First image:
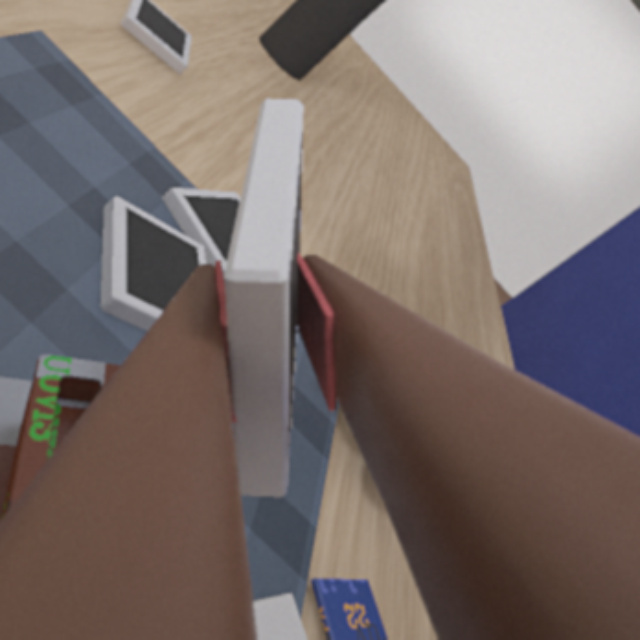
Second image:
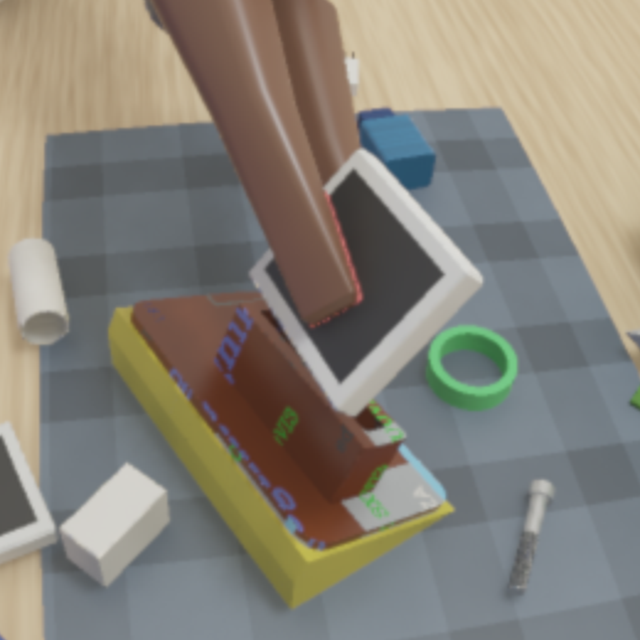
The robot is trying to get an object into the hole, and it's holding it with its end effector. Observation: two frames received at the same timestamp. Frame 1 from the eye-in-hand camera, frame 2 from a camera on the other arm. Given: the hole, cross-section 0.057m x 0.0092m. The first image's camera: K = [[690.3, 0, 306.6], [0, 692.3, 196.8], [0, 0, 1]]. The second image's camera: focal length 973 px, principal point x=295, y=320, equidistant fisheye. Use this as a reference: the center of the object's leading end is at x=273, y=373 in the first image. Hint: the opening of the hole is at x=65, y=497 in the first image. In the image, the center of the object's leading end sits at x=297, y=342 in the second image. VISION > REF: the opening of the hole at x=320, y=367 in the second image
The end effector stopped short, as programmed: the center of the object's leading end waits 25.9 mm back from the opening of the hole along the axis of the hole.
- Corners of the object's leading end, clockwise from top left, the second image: x=250, y=276, x=264, y=284, x=349, y=415, x=334, y=409
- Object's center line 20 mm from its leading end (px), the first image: x=273, y=296
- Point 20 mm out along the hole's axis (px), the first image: x=88, y=432
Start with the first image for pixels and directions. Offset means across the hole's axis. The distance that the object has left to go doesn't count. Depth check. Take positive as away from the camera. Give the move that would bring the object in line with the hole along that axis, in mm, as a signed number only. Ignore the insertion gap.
-24.6
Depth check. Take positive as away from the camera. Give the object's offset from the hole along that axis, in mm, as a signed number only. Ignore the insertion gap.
+24.6
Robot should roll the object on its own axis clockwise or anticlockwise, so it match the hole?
anticlockwise
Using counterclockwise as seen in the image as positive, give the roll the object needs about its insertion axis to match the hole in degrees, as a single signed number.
12
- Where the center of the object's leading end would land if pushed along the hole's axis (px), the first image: x=232, y=450
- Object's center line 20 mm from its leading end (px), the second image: x=347, y=287
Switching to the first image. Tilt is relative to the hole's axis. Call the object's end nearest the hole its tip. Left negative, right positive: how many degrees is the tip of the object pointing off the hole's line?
21°
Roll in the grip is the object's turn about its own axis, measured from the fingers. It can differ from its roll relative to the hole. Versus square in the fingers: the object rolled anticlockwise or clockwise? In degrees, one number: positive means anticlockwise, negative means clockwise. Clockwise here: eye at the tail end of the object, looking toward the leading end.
-12
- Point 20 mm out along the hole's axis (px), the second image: x=347, y=316
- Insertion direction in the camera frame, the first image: [-0.37, 0.78, 0.50]
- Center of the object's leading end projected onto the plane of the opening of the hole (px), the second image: x=261, y=413
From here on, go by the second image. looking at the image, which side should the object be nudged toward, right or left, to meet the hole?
right
